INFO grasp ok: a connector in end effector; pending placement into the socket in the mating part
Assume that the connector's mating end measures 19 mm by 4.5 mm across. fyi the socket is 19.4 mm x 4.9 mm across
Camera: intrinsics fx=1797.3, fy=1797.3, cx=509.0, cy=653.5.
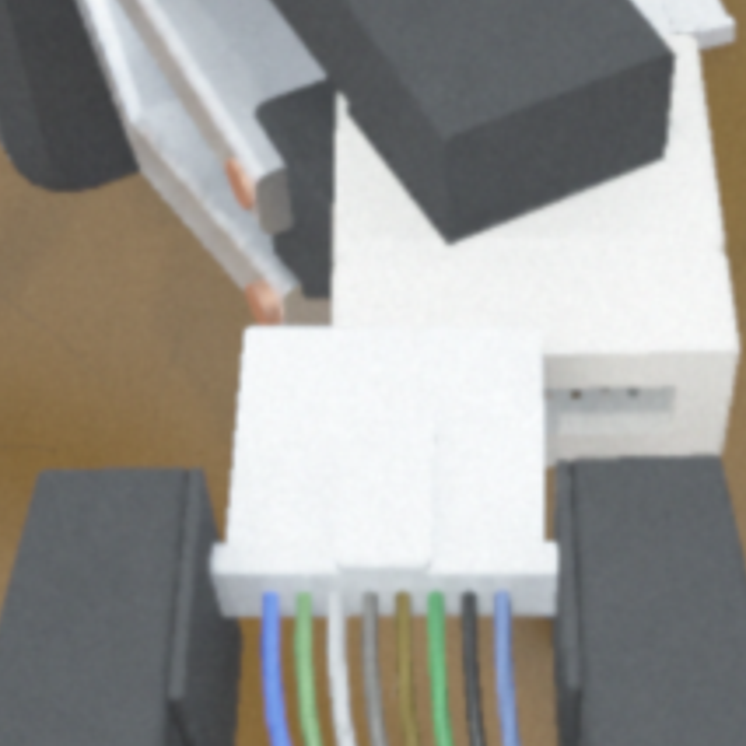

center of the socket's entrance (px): (534, 412)
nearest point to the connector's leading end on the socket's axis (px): (534, 419)
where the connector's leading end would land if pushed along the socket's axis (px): (396, 339)
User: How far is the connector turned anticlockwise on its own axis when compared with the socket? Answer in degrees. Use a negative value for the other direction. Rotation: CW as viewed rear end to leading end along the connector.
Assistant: 1
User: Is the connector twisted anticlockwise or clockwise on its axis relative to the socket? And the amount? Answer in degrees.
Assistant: 1° anticlockwise
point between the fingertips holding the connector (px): (389, 553)
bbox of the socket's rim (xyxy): [392, 385, 676, 438]
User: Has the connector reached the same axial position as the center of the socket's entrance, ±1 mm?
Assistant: yes
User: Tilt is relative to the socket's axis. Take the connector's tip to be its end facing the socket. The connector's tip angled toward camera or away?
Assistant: toward
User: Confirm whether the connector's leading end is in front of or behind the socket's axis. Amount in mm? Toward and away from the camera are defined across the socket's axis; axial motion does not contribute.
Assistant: 7.7 mm in front
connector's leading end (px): (396, 346)
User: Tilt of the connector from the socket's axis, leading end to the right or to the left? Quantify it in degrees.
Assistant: 2° right
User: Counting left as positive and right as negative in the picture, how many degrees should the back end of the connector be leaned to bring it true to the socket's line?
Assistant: -2°
